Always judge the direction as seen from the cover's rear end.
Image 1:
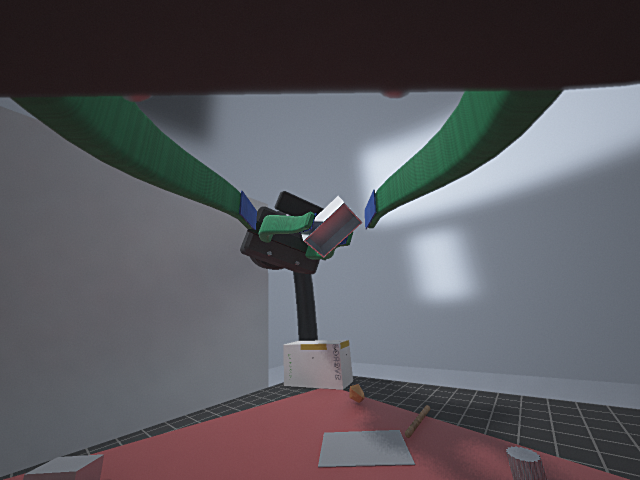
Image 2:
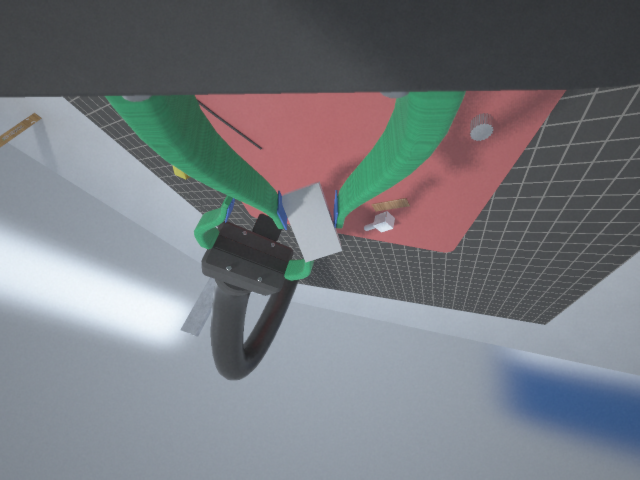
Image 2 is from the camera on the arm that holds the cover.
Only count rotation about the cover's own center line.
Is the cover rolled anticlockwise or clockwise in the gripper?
Anticlockwise

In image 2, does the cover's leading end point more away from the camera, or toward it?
Away
